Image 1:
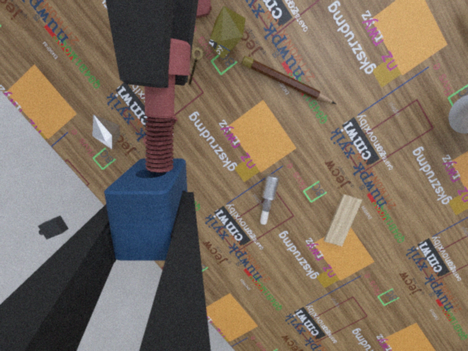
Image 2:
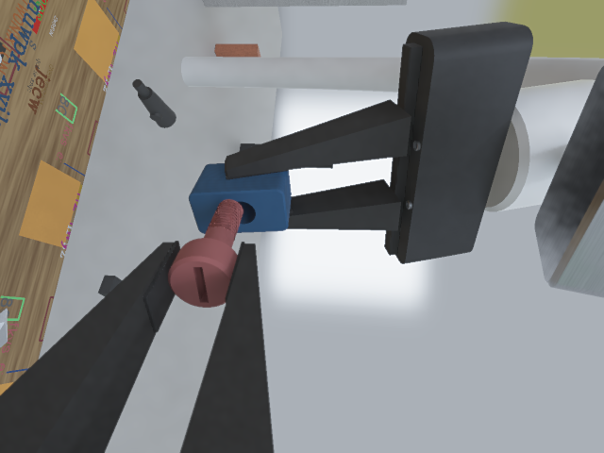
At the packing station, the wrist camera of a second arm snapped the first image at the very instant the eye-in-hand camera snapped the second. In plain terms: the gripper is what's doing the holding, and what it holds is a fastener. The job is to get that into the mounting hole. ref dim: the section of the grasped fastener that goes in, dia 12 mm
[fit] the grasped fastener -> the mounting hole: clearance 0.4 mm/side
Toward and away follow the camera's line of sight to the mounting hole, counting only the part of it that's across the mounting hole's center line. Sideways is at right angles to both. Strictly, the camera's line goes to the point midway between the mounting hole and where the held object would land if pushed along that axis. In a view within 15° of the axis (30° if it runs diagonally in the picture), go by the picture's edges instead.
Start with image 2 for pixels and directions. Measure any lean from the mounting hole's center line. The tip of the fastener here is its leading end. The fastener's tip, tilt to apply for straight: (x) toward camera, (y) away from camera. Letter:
x
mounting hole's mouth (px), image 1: (151, 173)
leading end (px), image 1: (159, 168)
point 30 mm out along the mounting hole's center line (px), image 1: (143, 100)
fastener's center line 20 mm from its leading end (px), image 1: (159, 123)
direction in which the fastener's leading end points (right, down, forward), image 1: [-0.10, 0.93, 0.36]
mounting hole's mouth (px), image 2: (241, 213)
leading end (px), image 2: (230, 210)
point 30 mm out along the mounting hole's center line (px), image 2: (229, 256)
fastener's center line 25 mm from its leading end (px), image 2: (218, 240)
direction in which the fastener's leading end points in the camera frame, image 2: [0.02, -0.53, 0.85]
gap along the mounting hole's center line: 0.6 mm
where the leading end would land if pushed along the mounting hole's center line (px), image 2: (230, 209)
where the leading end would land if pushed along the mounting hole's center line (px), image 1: (159, 169)

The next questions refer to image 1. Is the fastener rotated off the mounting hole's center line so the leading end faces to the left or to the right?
left
